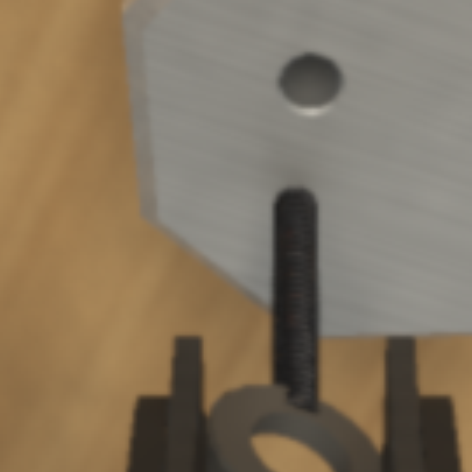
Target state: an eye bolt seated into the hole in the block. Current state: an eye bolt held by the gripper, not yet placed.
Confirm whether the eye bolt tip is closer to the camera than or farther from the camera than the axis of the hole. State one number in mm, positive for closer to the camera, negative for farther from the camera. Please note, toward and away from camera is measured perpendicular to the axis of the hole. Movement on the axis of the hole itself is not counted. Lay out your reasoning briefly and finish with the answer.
Leading end at (295, 204), hole at (310, 84)
Gap along the axis ≈ 1.4 mm
Pushed straight in, it lands at (295, 195)
Its miss has a component of 110.7 px farther from the camera
Scale that way ≈ 10.15 px/mm
Offset = 110.7 / 10.15 = 10.9 mm
Final answer: -10.9

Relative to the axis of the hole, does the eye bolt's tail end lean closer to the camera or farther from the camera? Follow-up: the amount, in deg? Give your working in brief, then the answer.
Leading end at (295, 204)
30 mm back along its center line: (295, 419)
If it were straight, that would be at (295, 419)
The difference has a component of 0.0 px farther from the camera
At about 10.29 px/mm, that's 0.0 / 10.29 = 0.0 mm
Its tail end leans asin(0.0 / 30) = 0° that way
Final answer: 0°

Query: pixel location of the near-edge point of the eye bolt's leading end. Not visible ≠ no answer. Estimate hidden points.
(295, 185)

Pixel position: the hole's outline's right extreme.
(341, 83)

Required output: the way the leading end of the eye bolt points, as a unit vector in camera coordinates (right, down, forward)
[0.00, -0.66, 0.75]
